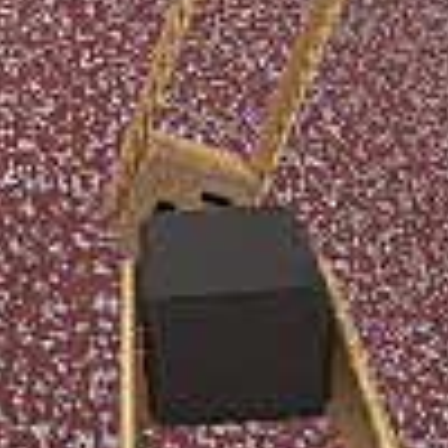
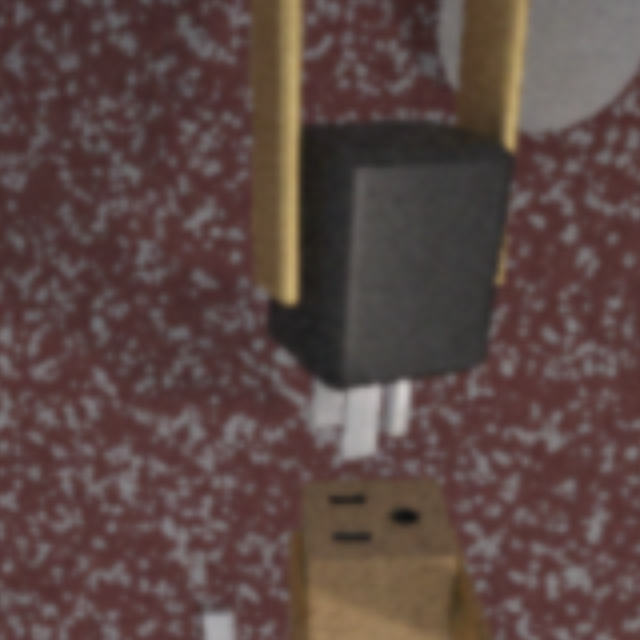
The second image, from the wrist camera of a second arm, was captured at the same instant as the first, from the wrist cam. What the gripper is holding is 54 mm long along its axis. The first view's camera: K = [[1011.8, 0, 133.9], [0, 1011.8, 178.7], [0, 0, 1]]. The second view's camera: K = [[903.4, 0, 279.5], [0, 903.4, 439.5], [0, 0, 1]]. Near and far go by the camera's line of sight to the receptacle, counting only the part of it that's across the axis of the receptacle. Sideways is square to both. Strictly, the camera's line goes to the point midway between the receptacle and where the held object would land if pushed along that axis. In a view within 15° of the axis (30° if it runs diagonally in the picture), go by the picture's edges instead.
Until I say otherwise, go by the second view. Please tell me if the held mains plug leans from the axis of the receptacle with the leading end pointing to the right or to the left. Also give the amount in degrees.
Left, 3 degrees
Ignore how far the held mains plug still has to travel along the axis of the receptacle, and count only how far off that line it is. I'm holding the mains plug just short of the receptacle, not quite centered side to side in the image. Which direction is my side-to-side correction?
Rightward.
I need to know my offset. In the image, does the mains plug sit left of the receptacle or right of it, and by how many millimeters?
Left of it, 2 mm
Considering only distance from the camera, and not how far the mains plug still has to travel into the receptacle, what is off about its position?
It is too close to the camera
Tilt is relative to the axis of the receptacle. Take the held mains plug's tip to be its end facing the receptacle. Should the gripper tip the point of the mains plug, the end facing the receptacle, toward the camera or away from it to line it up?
Away from it
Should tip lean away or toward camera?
away
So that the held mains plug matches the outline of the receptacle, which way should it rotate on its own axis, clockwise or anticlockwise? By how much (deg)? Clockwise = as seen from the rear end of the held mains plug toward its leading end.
Clockwise, 22 degrees
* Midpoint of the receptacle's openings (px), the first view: [188, 219]
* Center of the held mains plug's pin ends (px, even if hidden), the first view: [214, 239]
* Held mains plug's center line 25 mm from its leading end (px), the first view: [223, 286]
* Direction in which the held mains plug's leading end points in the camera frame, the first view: [0.00, -0.31, 0.95]
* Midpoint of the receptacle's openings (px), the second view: [375, 516]
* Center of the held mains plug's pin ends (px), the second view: [366, 436]
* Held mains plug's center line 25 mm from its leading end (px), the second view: [377, 307]
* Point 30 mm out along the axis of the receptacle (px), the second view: [380, 383]
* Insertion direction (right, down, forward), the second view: [0.03, 0.85, 0.52]
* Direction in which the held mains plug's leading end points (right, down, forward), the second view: [-0.03, 0.88, 0.47]
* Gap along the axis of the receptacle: 21 mm
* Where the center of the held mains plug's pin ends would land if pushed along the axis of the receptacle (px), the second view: [363, 525]
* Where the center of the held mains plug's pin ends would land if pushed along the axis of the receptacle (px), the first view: [201, 211]
